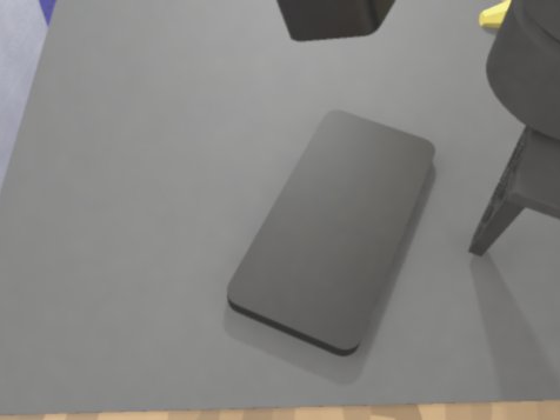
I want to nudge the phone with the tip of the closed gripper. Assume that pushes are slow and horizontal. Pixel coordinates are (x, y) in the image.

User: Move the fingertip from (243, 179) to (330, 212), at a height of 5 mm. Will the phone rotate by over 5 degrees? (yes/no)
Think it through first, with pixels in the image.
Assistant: In the image, it goes mostly right.
The center of mass is at (339, 217).
The push's line passes through the center of mass.
Pushing right, through the center of mass, slides it with almost no turn.
Answer: no
